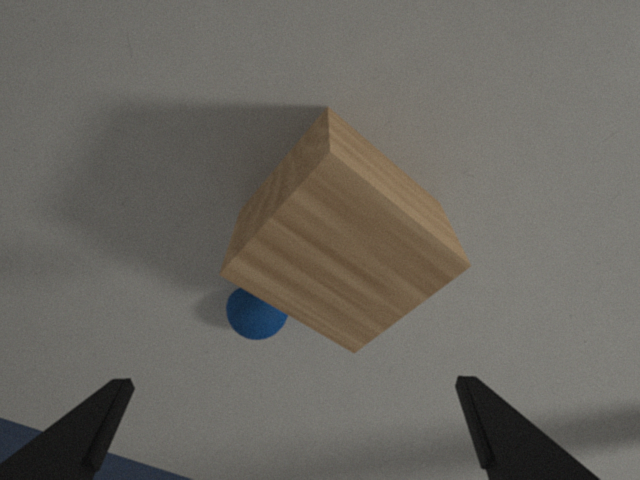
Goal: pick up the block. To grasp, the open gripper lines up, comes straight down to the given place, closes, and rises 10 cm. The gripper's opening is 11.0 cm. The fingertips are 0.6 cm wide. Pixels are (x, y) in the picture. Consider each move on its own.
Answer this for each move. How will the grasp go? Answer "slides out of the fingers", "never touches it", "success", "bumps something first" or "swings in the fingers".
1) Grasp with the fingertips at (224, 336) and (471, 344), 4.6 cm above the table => slides out of the fingers
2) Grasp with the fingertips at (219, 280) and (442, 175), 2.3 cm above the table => success
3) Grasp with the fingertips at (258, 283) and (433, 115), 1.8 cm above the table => success
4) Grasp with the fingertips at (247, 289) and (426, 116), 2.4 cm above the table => success
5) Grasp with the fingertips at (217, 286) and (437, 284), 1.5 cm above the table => slides out of the fingers
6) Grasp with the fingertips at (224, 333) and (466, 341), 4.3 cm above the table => slides out of the fingers
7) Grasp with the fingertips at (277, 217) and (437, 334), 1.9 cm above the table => bumps something first
